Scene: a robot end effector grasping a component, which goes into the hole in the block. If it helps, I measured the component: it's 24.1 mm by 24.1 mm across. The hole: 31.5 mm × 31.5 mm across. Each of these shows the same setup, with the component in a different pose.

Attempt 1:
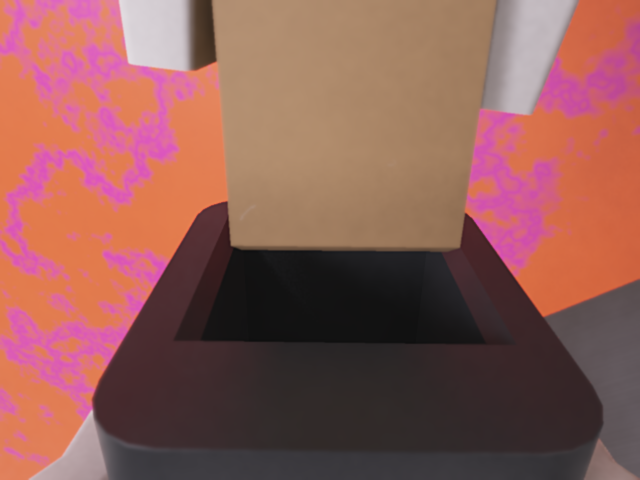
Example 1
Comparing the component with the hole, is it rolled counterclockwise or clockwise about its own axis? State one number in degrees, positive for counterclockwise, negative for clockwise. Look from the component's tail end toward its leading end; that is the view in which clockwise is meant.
0
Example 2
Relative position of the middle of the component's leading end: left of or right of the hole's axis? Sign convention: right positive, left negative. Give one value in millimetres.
0.0
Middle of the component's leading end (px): (340, 210)

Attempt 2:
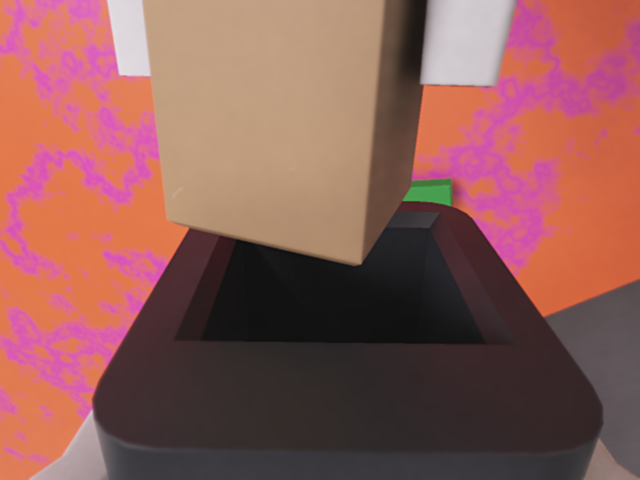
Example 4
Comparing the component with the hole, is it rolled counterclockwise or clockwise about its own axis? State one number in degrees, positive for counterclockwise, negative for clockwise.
-22
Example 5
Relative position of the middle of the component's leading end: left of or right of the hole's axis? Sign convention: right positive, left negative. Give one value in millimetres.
-5.3
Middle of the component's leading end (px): (300, 208)

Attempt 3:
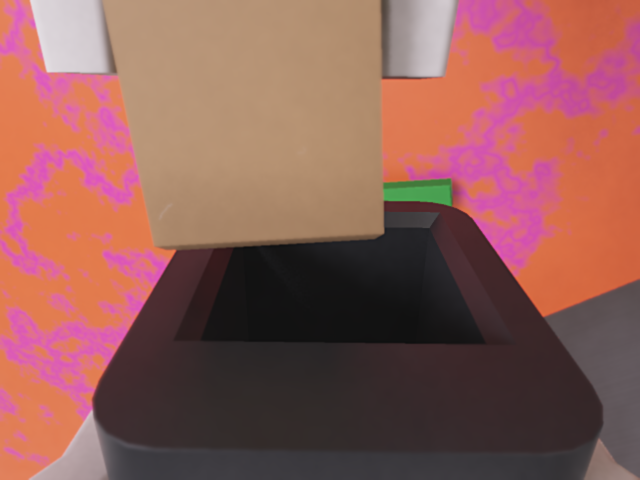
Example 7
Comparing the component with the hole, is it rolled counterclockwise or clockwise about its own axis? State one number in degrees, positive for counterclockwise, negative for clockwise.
0
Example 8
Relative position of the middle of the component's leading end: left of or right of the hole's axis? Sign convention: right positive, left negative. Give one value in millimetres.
-8.1
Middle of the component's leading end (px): (278, 210)
